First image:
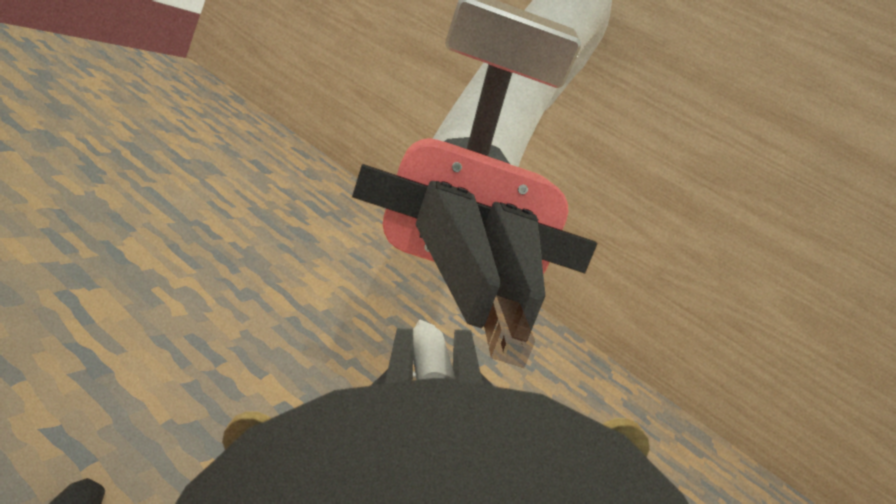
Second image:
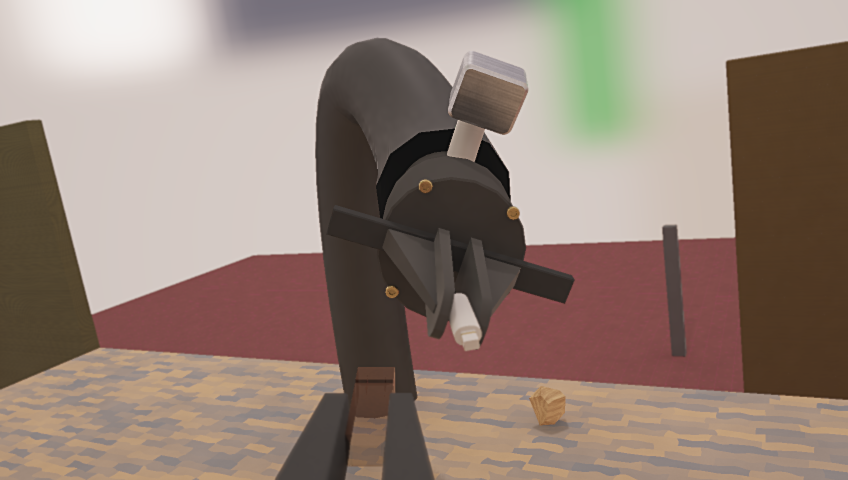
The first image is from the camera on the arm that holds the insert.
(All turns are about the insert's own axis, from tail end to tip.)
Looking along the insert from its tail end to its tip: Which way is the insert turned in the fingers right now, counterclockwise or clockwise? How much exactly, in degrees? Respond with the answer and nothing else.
clockwise, 25.0°

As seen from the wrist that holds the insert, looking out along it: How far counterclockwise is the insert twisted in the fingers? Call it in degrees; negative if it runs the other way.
-25.0

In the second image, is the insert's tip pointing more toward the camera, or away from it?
toward

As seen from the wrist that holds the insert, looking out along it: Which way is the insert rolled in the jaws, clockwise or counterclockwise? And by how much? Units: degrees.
clockwise, 25.0°
